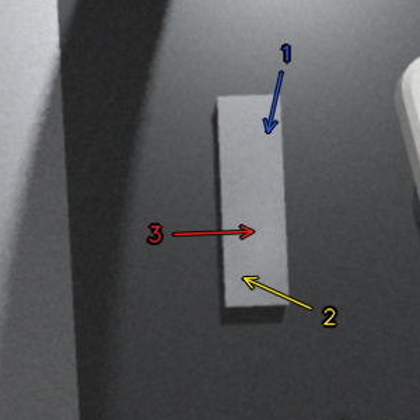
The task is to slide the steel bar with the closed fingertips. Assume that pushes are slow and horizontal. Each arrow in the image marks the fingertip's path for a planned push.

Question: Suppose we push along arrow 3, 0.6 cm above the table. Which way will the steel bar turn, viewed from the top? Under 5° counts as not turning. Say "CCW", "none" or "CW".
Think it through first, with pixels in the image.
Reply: The push goes from (173, 234) to (252, 231).
In the image, it goes mostly right.
The center of mass is at (251, 201).
The push's line passes below the center of mass.
Pushing right, below the center of mass, turns it counterclockwise.
Answer: CCW
